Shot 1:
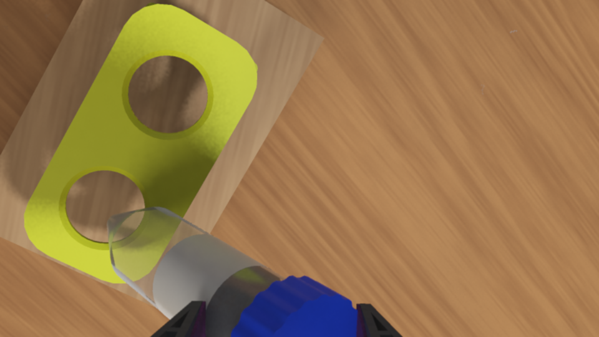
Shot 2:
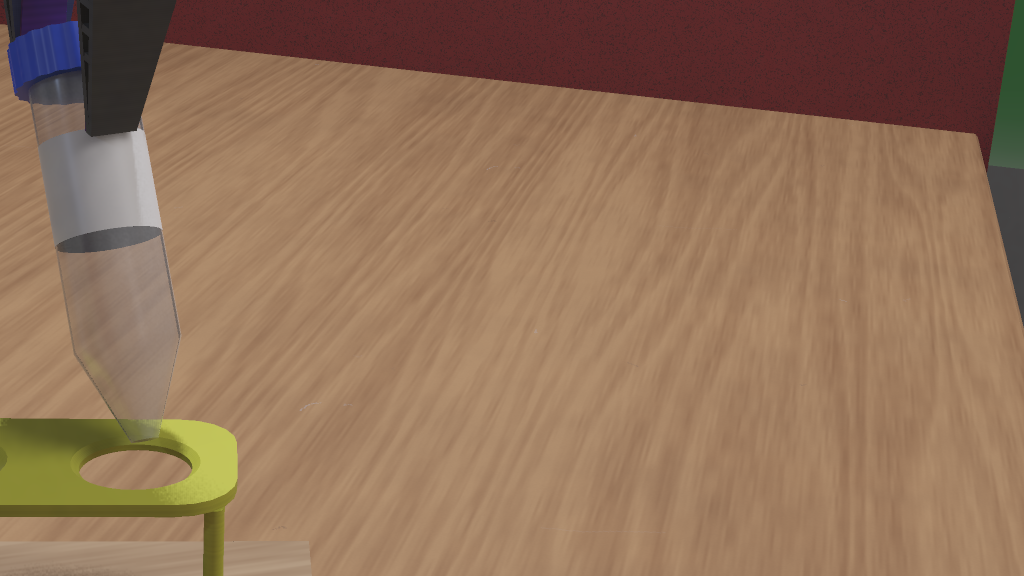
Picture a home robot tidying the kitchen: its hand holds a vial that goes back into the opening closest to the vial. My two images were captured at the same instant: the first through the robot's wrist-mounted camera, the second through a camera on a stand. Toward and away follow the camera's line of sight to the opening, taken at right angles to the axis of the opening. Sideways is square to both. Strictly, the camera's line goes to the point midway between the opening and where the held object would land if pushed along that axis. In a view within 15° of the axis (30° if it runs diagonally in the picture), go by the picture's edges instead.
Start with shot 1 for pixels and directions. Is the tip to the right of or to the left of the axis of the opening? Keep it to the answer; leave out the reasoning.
Right

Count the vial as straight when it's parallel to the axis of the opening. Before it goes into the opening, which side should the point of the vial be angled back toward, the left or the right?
It should be angled back toward the right.

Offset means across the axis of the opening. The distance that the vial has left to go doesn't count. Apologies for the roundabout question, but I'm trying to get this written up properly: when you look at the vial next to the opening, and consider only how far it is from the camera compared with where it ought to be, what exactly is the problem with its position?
It's too far from the camera
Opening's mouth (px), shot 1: (104,208)
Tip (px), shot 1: (115,222)
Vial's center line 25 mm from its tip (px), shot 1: (149,246)
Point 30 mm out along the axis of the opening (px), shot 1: (94,235)
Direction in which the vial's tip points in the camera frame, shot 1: [-0.65, -0.25, 0.72]
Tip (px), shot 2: (144,440)
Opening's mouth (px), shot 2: (135,461)
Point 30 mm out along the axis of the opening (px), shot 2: (136,350)
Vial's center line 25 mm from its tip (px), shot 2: (127,344)
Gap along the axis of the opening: 3.4 mm
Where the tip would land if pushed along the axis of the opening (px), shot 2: (144,452)
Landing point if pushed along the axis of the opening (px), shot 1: (116,220)

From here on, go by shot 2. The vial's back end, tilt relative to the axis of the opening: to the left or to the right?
Left

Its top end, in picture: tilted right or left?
left
